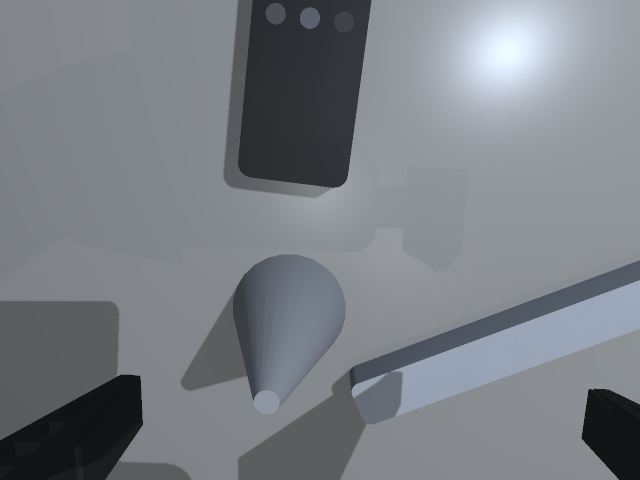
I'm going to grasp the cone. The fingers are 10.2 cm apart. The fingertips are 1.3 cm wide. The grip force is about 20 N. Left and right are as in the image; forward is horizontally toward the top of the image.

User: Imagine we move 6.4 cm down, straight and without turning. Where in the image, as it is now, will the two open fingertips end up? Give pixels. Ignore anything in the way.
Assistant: (211, 308) and (485, 316)

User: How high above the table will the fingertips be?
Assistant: 2.5 cm

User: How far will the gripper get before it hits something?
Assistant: All the way
